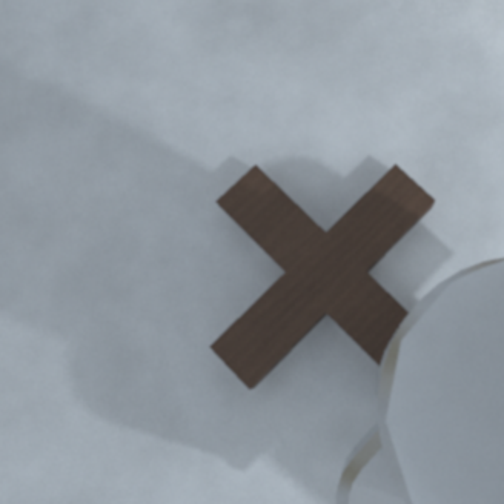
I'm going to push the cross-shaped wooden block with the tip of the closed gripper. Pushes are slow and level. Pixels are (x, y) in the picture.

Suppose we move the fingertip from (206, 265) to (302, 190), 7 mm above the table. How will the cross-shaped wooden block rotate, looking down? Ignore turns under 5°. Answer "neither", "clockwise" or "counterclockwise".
clockwise
